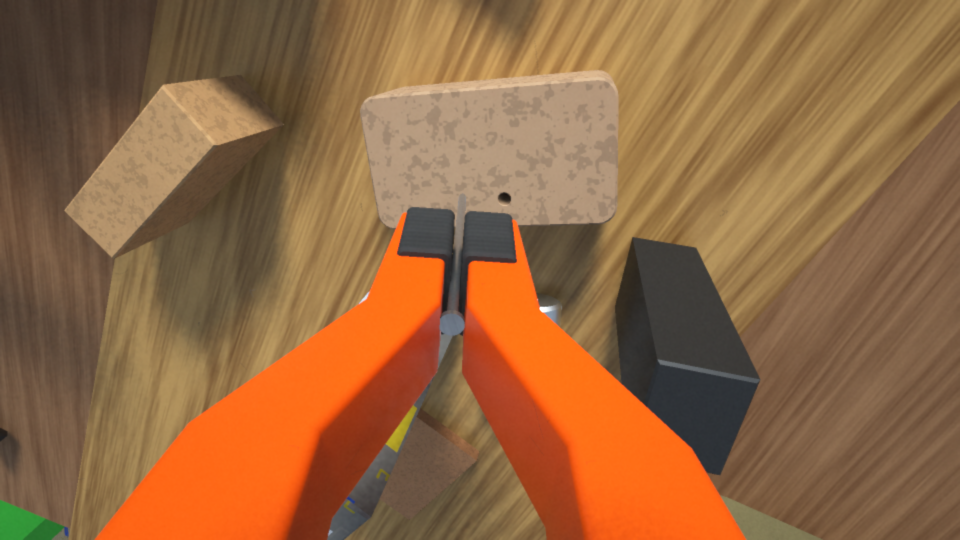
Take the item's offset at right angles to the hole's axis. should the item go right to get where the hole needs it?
yes
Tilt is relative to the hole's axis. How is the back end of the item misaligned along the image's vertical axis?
Tilted down
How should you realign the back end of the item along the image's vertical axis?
Tilt it up
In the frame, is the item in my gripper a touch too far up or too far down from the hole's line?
up
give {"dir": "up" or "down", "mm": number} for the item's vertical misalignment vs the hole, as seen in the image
{"dir": "up", "mm": 3.6}
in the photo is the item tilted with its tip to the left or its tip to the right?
left
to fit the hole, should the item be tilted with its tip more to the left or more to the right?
right
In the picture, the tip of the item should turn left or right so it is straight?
right
